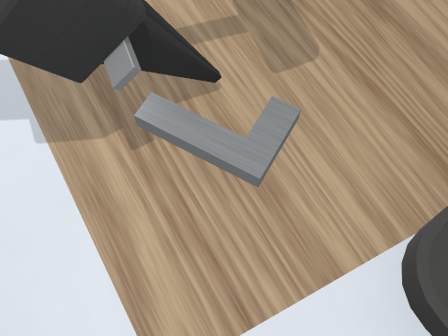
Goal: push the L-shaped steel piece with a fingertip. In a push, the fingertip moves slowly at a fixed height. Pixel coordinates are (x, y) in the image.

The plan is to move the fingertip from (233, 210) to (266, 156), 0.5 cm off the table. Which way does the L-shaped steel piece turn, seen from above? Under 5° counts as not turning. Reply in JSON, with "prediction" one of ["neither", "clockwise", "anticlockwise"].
{"prediction": "anticlockwise"}
